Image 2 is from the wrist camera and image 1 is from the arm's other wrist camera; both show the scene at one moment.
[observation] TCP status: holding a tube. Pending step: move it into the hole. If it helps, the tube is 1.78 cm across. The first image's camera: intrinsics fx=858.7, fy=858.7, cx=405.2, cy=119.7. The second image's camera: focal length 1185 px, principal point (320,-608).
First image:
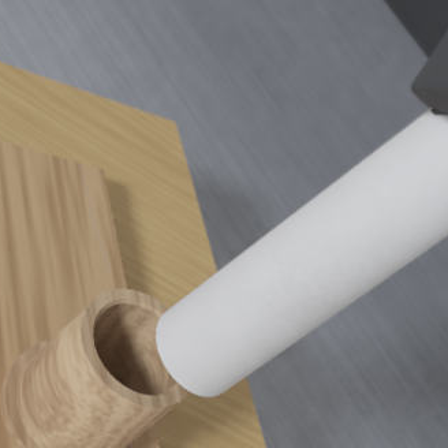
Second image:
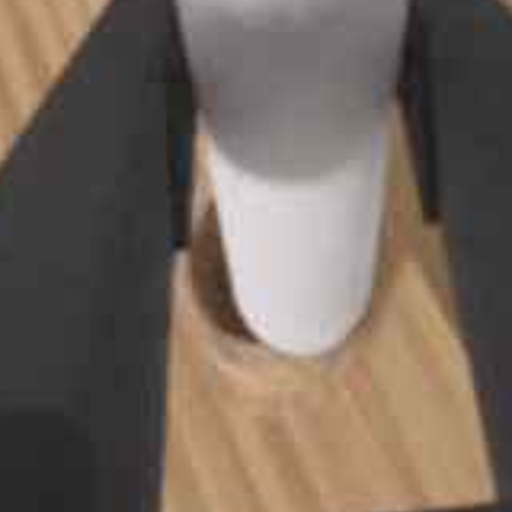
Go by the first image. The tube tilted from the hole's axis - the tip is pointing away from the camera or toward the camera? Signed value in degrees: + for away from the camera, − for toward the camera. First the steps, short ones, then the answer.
If it were straight, the tube would be seen about 50° from end-on
It's seen about 52° from end-on
Its tail end leans 52 - 50 = 2° away from the camera, so its tip points toward the camera
Answer: -2

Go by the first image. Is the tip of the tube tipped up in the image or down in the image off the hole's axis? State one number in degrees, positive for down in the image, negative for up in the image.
-4
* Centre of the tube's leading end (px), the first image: (195,350)
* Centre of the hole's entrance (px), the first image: (141,345)
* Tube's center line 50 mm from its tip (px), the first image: (403,198)
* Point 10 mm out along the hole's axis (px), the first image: (174,316)
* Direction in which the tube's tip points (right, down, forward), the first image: [-0.75, 0.58, 0.32]
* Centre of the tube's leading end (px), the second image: (302,265)
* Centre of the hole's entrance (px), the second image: (262,250)
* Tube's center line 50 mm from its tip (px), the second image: (298,140)
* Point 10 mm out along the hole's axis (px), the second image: (253,231)
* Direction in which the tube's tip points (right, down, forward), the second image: [0.00, 0.74, 0.67]
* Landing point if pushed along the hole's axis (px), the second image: (308,282)
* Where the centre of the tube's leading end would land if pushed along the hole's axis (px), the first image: (164,378)

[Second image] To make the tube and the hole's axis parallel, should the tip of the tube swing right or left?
Right

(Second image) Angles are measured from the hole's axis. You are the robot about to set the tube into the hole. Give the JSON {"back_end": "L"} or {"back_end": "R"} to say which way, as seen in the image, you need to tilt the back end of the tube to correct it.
{"back_end": "L"}
